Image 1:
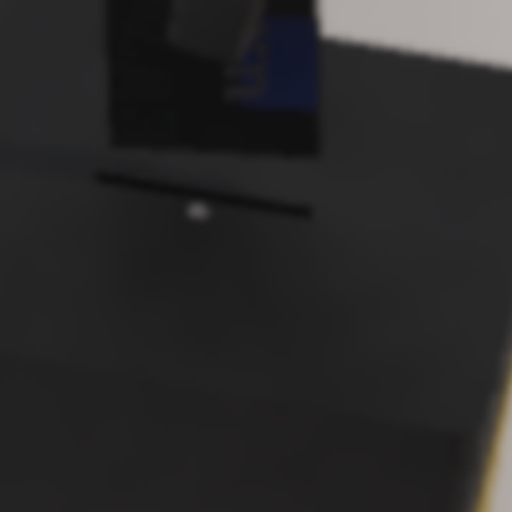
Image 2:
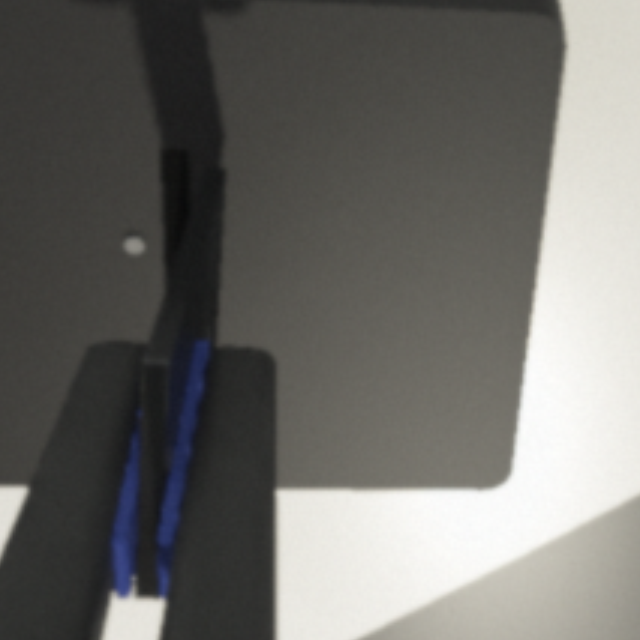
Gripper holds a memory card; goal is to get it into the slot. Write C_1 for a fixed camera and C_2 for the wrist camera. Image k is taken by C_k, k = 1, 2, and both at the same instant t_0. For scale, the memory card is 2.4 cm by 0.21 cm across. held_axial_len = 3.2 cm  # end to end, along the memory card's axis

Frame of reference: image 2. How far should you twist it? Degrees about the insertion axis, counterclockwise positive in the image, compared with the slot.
+2.0

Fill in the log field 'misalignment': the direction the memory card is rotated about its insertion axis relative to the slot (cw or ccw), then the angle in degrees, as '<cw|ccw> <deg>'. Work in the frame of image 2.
cw 2.0

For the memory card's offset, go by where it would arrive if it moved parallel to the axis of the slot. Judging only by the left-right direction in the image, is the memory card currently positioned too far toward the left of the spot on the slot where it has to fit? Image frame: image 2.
No

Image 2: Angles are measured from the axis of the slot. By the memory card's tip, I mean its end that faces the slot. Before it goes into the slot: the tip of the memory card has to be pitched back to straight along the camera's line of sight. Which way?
Toward the lens

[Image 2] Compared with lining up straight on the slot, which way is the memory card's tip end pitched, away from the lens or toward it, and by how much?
Away from the lens, 8.3°

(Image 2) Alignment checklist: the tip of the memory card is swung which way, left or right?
right

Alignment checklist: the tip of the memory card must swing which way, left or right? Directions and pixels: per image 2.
left

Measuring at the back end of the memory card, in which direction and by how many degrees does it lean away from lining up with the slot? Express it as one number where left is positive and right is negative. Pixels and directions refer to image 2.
+1.8°
